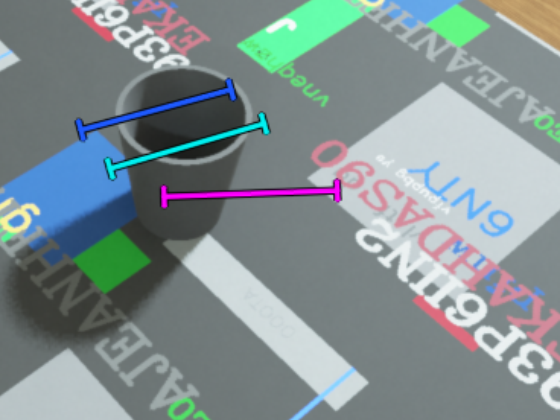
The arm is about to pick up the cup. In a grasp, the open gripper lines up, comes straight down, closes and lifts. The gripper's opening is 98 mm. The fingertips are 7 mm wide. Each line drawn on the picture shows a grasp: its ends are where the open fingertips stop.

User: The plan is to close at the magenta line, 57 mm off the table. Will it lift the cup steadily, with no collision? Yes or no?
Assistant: No
